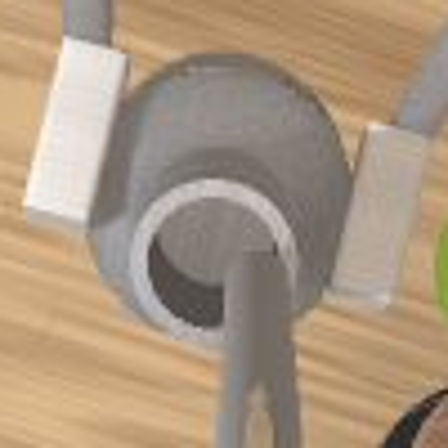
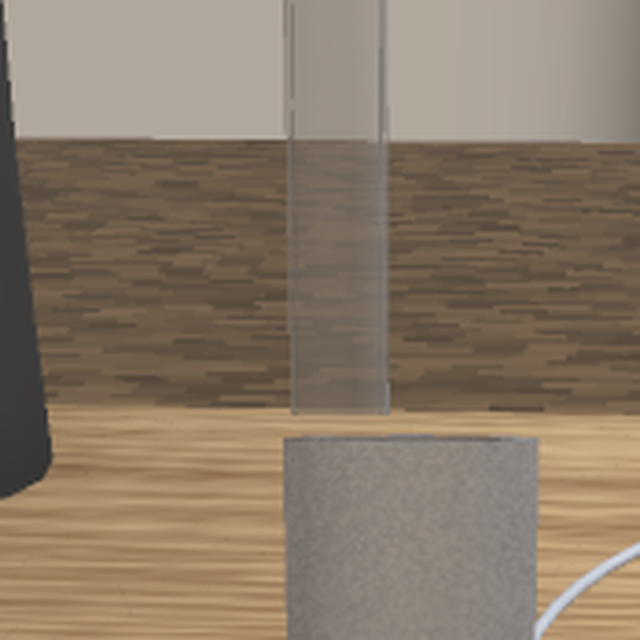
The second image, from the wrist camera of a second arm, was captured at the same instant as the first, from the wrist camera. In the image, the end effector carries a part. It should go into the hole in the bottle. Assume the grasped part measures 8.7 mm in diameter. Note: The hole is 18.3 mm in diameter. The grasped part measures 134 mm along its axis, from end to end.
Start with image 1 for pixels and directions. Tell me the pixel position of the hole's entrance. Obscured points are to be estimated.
(213, 264)

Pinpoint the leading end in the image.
(257, 281)

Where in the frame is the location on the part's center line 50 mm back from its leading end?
(258, 372)

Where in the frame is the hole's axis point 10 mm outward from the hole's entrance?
(212, 278)

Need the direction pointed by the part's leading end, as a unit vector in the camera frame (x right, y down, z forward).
[-0.03, -0.35, 0.94]

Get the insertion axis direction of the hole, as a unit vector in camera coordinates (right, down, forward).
[-0.03, -0.35, 0.94]

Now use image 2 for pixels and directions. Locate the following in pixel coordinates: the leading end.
(340, 414)

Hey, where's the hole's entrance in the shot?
(411, 438)

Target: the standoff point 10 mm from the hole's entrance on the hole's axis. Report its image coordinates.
(411, 321)

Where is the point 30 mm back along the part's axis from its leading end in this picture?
(336, 48)

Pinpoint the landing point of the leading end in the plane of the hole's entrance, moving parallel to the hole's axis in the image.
(340, 438)

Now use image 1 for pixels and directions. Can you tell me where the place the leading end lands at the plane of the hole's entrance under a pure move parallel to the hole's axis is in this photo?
(257, 278)

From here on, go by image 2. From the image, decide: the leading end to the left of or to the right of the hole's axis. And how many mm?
Left, 6.3 mm

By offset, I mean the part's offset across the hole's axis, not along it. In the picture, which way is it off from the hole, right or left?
left

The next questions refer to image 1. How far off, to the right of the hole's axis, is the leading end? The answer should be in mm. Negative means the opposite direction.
6.0

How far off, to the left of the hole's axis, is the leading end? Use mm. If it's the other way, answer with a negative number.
-6.0
